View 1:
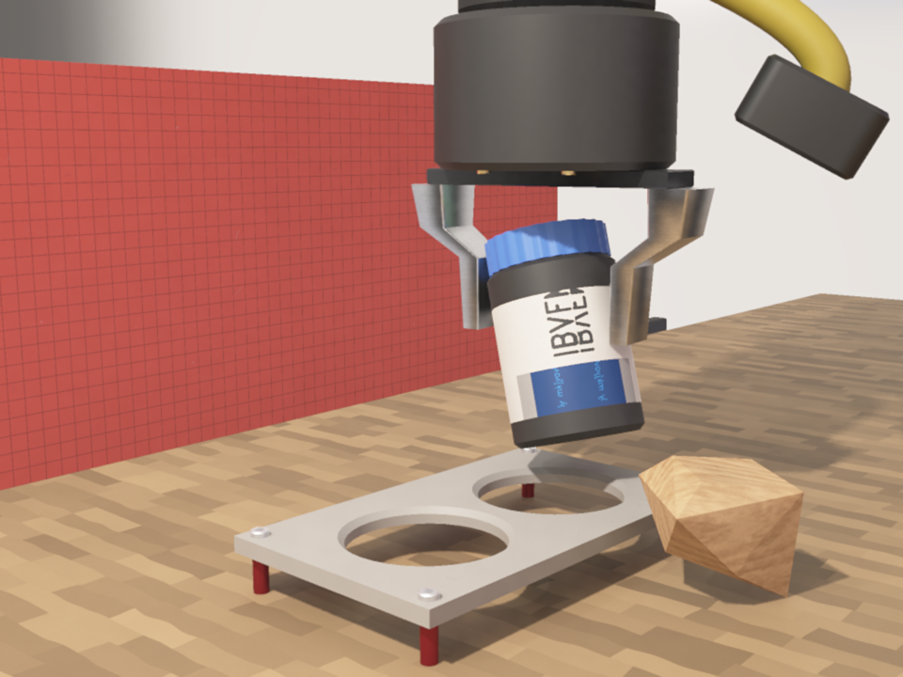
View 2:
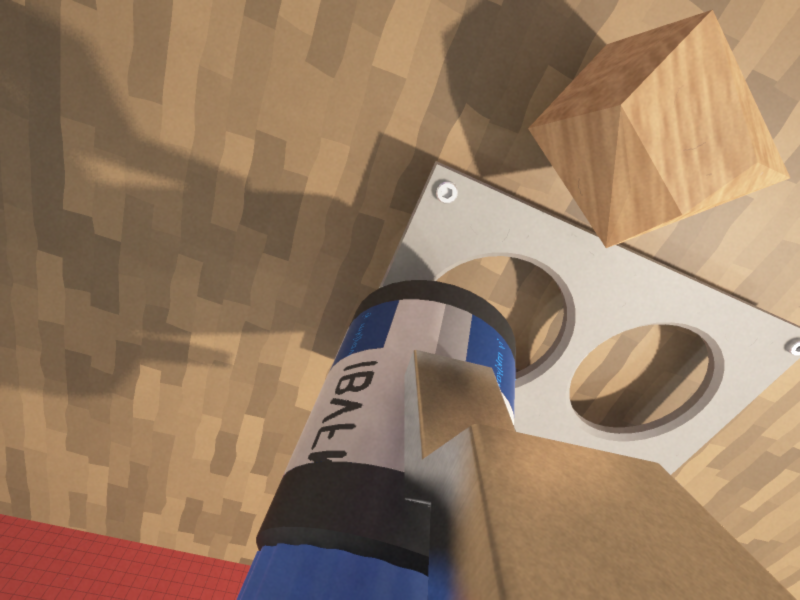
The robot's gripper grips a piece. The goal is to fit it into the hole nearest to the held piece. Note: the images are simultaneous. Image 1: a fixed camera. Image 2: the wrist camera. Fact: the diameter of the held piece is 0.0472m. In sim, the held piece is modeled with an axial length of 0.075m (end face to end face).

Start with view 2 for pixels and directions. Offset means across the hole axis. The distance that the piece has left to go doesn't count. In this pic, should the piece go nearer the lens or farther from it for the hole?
Farther
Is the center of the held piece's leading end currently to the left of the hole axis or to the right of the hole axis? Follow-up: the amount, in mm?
Left, 18.2 mm
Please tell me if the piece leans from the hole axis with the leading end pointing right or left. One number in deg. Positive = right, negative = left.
16
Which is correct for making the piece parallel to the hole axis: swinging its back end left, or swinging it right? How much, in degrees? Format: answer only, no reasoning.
Right, 16 deg
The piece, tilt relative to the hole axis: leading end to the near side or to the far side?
Near side
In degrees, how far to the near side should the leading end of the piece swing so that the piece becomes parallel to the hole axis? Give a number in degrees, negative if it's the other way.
-11
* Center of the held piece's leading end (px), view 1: (580, 439)
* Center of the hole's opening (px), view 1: (550, 489)
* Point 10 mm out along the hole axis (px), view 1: (551, 461)
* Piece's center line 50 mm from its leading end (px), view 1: (556, 302)
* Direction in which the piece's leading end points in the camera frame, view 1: [0.16, 0.98, -0.12]
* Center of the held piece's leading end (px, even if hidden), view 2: (432, 338)
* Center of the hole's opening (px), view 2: (491, 329)
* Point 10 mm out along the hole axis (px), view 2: (497, 347)
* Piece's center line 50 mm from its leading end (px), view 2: (391, 516)
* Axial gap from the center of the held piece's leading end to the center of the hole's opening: 13.2 mm
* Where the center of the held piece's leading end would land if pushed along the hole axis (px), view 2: (430, 315)
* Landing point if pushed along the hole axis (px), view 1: (579, 474)
